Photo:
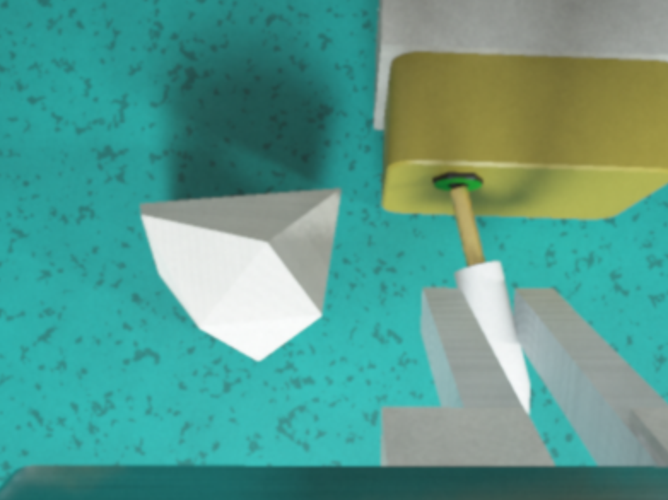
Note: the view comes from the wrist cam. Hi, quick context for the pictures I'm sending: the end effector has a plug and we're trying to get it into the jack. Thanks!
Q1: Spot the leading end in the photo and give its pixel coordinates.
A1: (457, 187)

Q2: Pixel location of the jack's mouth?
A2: (457, 185)

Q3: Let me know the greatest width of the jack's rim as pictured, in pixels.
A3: 22 px

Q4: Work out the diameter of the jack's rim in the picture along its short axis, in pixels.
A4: 6 px

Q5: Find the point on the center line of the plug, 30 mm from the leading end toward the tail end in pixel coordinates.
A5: (490, 322)

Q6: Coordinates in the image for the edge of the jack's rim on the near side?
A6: (458, 182)

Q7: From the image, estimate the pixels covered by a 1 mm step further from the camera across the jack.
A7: 1.3

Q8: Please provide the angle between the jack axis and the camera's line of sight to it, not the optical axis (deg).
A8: 74.2°

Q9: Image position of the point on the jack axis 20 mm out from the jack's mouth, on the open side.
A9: (456, 276)

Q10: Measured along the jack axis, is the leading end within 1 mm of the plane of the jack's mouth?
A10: yes

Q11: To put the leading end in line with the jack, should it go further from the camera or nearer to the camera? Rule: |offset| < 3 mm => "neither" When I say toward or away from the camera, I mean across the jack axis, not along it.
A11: neither

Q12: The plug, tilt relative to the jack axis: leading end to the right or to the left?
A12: left

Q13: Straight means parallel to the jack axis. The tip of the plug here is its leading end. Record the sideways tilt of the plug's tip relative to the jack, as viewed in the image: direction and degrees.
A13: Left, 14.1°

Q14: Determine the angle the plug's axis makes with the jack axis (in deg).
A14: 14.3°
